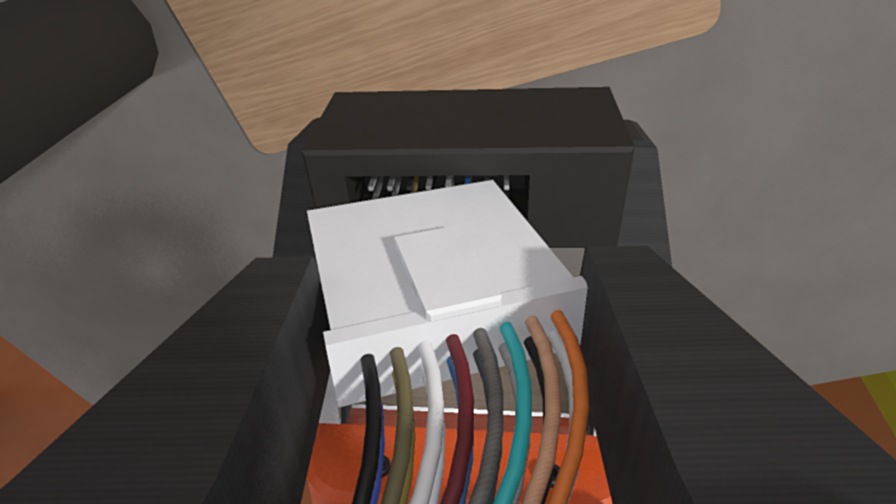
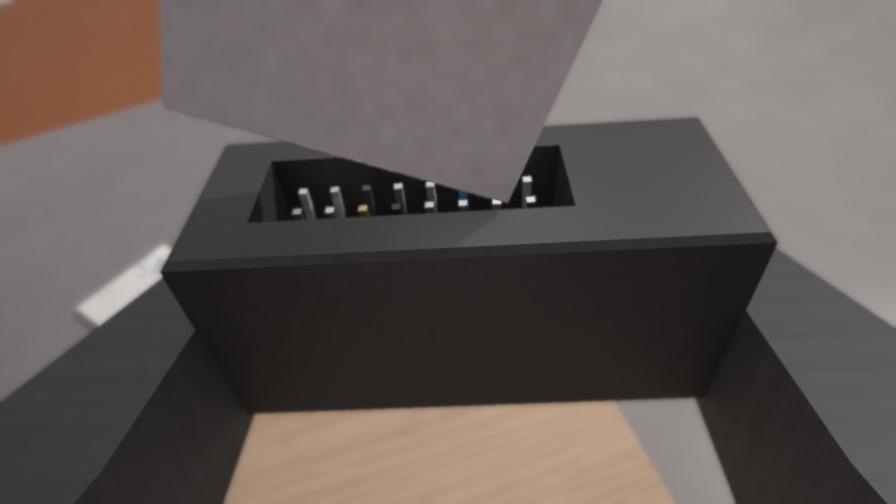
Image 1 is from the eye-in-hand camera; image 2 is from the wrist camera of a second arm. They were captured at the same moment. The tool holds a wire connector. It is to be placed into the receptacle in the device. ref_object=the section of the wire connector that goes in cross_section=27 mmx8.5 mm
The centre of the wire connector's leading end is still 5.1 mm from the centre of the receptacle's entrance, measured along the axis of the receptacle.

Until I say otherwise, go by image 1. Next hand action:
Swing the wire connector's tail end 20 degrees to the left and 8 degrees further from the camera, pivoting on its leading end. Move the wire connector 4.3 mm to the right and 0.8 mm nearer to the camera. Then push it straight in.
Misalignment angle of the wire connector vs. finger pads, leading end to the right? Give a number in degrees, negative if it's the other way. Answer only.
-18
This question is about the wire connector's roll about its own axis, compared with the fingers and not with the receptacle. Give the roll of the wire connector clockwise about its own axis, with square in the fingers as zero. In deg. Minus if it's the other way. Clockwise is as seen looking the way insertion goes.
1
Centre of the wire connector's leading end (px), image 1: (405, 219)
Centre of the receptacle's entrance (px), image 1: (437, 201)
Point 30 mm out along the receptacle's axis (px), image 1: (416, 349)
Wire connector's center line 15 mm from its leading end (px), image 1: (433, 278)
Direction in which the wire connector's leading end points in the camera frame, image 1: [-0.30, -0.54, 0.79]
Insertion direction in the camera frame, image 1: [0.07, -0.62, 0.78]
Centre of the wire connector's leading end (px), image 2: (352, 134)
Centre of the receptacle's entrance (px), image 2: (411, 181)
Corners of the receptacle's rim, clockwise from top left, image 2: (271, 161), (559, 144), (575, 206), (246, 223)
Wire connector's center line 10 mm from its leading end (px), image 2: (379, 16)
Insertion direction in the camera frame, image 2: [0.07, 0.72, 0.69]
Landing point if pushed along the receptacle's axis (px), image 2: (363, 183)
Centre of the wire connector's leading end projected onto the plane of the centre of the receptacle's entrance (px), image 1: (409, 200)
